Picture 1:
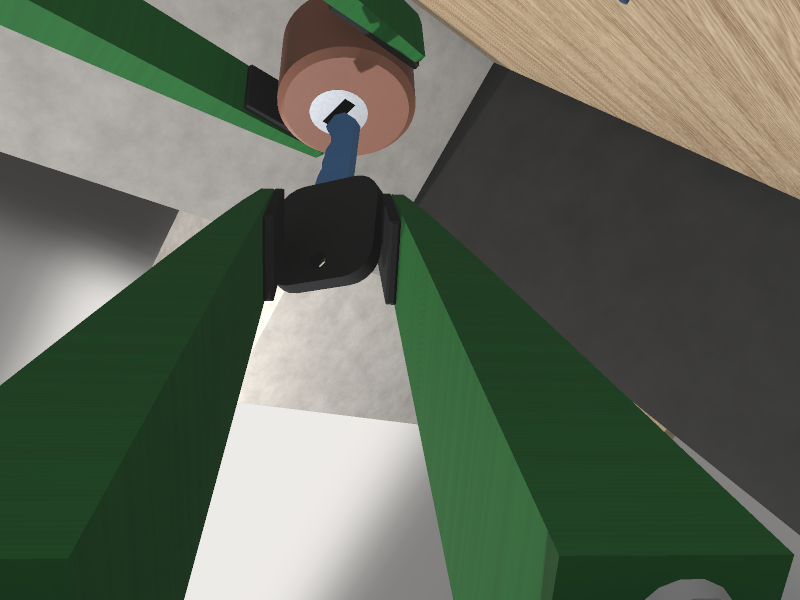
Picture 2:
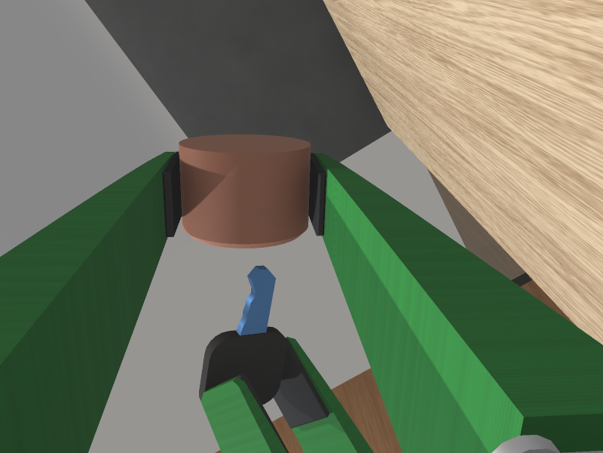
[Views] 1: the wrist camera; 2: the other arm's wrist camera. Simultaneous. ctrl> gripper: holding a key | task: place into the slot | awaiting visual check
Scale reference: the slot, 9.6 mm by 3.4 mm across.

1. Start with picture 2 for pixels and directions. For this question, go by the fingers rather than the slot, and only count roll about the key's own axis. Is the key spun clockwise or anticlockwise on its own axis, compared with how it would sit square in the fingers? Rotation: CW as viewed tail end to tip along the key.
anticlockwise
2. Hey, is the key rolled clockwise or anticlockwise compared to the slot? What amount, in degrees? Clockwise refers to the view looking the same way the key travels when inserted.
25 deg clockwise
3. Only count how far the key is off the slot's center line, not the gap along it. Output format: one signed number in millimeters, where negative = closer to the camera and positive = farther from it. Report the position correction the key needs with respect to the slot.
3.5
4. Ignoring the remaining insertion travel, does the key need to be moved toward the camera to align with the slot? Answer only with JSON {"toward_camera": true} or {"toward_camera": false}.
{"toward_camera": false}
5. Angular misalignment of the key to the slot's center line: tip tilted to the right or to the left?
right
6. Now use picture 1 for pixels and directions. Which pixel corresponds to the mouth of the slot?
[338, 113]
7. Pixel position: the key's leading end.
[342, 117]
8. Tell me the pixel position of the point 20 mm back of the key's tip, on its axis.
[333, 184]
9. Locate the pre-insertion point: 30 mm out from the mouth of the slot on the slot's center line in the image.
[336, 200]
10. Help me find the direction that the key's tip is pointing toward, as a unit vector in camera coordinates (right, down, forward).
[0.07, -0.89, 0.46]
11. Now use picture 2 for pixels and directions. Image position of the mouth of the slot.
[238, 230]
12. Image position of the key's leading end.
[261, 267]
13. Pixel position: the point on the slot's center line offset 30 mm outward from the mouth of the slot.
[239, 326]
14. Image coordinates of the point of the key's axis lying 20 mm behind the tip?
[250, 330]
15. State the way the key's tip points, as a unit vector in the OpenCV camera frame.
[0.18, -0.94, -0.28]
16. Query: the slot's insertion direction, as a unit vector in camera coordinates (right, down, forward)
[0.03, -0.96, -0.29]
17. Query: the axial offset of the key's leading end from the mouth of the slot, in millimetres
9.8
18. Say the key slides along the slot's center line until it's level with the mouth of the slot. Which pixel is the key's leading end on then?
[261, 234]
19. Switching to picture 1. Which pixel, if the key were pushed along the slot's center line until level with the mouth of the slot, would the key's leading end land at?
[343, 90]
